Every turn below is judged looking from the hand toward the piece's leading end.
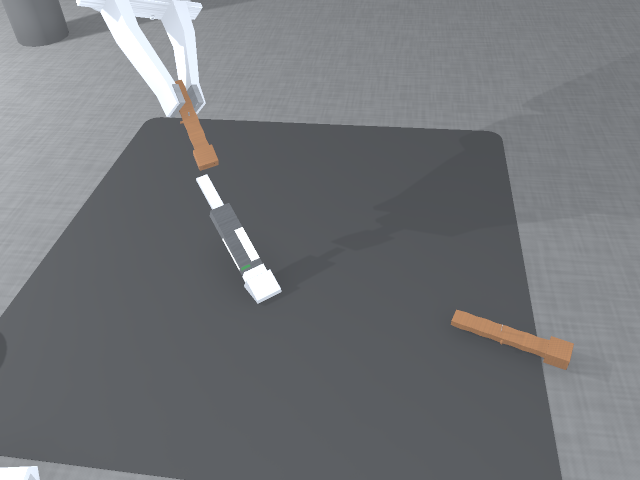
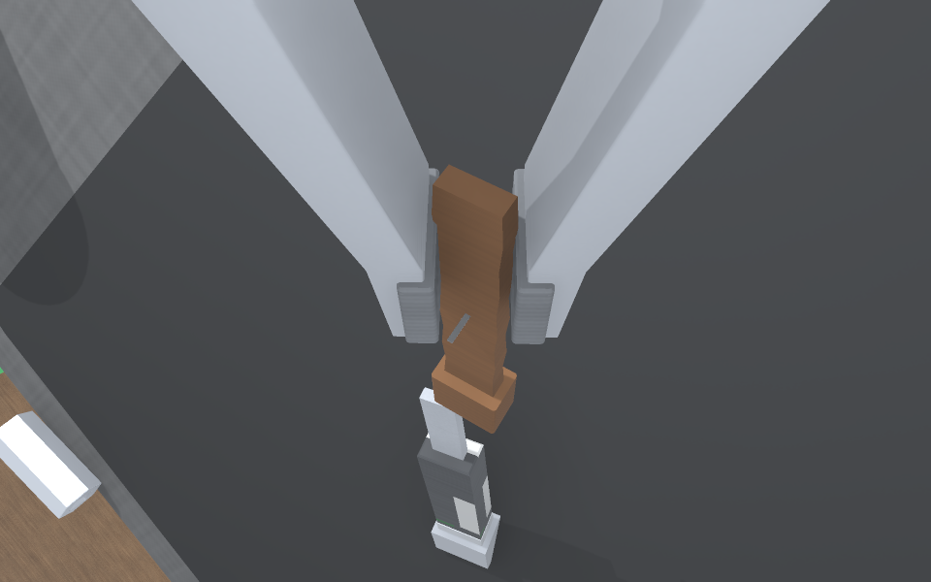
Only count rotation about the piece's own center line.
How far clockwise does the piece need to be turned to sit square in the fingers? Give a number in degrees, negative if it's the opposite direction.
-30

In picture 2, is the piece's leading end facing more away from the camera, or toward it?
Away
